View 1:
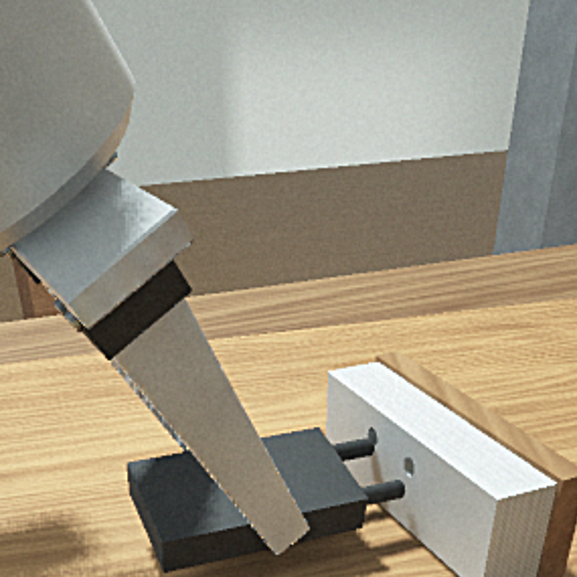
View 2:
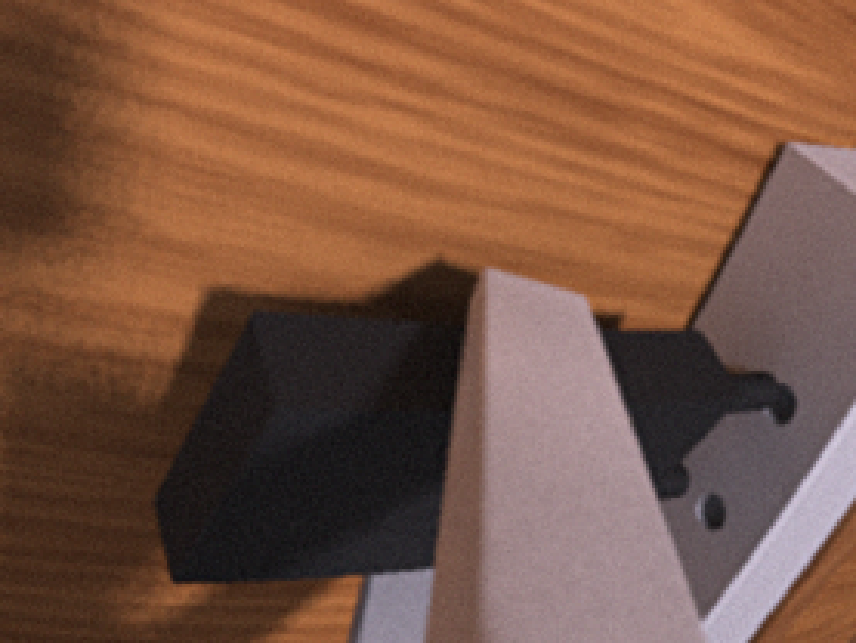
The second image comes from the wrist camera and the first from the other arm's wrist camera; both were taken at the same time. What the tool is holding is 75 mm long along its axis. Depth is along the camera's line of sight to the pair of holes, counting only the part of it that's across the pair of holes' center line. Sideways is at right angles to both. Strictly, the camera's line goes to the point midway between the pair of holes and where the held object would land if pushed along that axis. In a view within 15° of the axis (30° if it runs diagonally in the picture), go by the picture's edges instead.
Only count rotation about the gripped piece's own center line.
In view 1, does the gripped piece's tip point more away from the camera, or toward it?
away

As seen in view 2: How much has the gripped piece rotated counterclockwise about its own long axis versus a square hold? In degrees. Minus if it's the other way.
-11

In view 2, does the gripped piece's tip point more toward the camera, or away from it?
away
